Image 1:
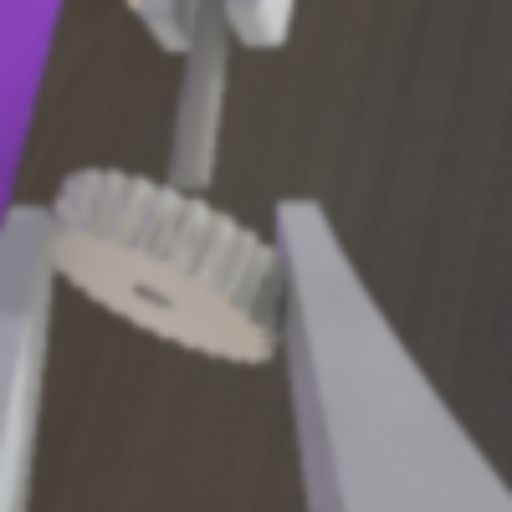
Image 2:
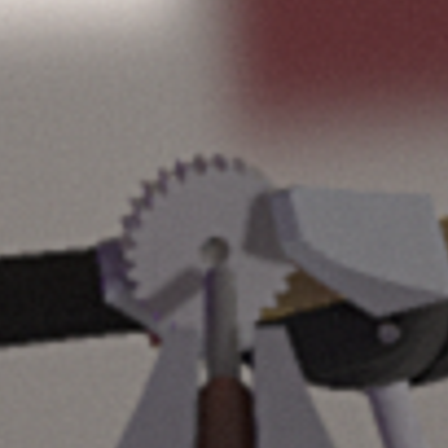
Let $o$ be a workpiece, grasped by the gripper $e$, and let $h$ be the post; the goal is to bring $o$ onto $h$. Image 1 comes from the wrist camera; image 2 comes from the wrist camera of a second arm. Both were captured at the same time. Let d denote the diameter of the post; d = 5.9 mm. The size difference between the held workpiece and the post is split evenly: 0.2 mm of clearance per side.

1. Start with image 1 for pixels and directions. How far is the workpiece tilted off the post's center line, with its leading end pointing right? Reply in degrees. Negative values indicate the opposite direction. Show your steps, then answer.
Leading end at (179, 238)
10 mm back along its center line: (149, 304)
If it were straight, that would be at (168, 310)
The difference has a component of 19.8 px left
At about 7.32 px/mm, that's 19.8 / 7.32 = 2.7 mm
Its tail end leans asin(2.7 / 10) = 16° that way, so its leading end points right
Answer: +16
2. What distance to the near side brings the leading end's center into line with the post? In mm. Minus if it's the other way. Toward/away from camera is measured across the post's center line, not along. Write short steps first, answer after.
Image 1: leading end at (179, 238), post at (188, 182)
Image 2: leading end at (214, 252), post at (219, 278)
Let g be the gap along the axis, d the offset away from image 1's camera, and s the offset to the right in image 1
s ≈ -0.1 mm
In image 1 it looks 7.7 mm out along the axis: 0.93 g + 0.36 d = 7.7
In image 2 it looks 5.1 mm out along the axis: 0.48 g + 0.81 d + 0.32 s = 5.1
Solving: g = 7.6 mm, d = 1.9 mm
Answer: +1.9
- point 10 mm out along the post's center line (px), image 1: (178, 251)
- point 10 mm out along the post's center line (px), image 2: (218, 253)
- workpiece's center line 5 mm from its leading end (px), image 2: (208, 243)
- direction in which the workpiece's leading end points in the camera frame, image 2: [0.27, 0.15, -0.95]
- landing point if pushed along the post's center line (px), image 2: (215, 271)
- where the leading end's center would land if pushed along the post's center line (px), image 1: (186, 186)
